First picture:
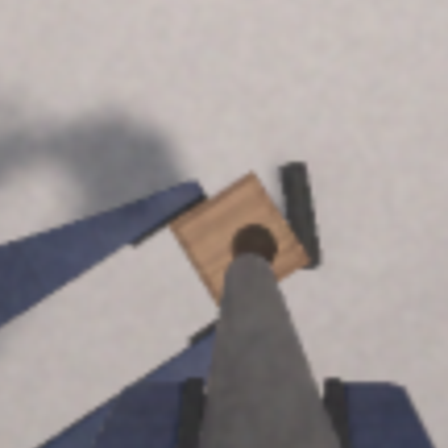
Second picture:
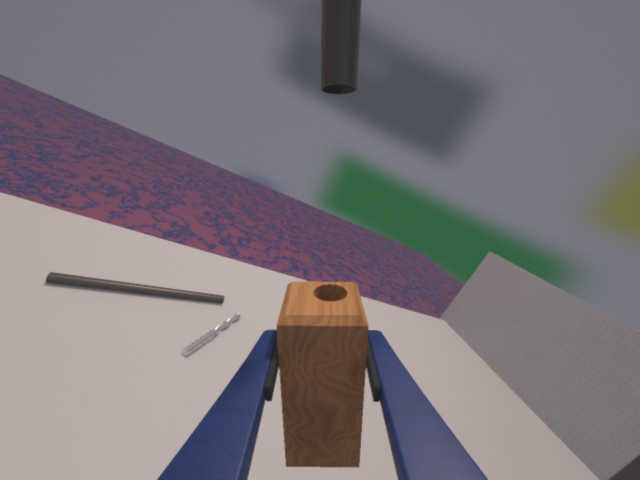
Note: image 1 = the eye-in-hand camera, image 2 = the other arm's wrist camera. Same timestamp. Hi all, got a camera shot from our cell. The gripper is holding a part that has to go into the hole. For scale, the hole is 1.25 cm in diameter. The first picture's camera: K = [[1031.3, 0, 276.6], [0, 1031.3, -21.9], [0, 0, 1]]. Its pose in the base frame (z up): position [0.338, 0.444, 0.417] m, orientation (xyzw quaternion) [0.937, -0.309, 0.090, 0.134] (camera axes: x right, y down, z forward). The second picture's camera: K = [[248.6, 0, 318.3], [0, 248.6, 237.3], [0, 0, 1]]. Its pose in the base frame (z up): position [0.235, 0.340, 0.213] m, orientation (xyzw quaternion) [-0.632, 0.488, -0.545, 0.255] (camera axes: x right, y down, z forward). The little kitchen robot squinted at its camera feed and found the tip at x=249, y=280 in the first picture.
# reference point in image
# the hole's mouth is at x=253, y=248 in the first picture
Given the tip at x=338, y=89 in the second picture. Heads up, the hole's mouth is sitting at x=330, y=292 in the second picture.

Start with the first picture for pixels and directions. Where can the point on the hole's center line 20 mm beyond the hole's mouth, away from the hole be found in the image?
x=252, y=253
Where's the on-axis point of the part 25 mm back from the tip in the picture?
x=251, y=294
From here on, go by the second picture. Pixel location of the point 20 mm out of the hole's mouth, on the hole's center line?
x=330, y=240
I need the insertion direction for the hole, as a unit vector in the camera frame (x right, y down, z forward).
[0.01, 0.95, 0.30]
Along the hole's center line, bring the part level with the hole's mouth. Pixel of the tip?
x=335, y=294
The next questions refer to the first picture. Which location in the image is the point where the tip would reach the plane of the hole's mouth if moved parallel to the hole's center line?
x=253, y=256
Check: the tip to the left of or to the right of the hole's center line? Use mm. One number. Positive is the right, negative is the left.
-0.1
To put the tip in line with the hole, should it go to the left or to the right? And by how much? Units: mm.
0.1 mm right
